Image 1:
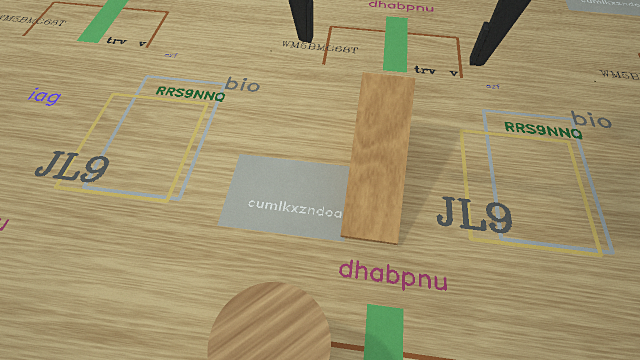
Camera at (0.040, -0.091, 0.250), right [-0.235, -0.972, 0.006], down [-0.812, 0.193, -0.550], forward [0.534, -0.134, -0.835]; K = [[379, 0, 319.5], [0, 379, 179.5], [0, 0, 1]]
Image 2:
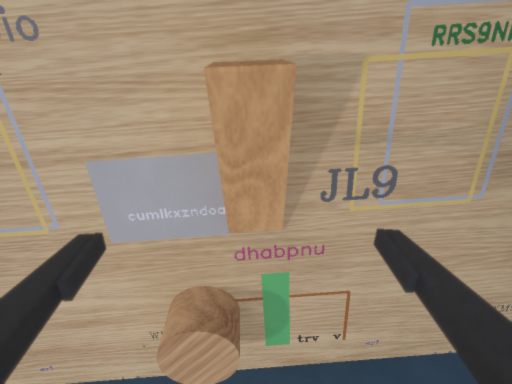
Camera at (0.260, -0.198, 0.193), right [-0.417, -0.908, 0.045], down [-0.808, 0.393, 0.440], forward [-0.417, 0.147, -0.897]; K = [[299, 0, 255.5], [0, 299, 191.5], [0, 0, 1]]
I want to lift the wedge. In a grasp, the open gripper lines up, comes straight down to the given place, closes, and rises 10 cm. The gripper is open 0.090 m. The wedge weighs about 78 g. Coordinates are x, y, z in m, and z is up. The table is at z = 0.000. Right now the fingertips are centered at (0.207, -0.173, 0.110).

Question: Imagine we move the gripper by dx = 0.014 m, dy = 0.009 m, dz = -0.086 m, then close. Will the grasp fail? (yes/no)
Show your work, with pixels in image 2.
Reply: Open fingertips: (138, 140) and (294, 140)
Their height above the table: 0.023 m
Way in: clear.
The fingers overlap it by 0.012 m from their tips.
Width at the pads: 0.040 m
Once gripped, the pads press on it head-on.
Weight: about 78 g
Center of mass: (251, 137), 0.002 m horizontally from the middle of where it's gripped
The pads can hold that.
Answer: no

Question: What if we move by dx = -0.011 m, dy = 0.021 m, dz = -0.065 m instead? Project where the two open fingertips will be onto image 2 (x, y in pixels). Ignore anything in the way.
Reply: (133, 200) and (296, 198)

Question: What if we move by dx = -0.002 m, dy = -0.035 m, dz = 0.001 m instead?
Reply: (203, 205) and (483, 202)

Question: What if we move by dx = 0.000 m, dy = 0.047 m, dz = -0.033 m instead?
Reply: (47, 235) and (247, 232)
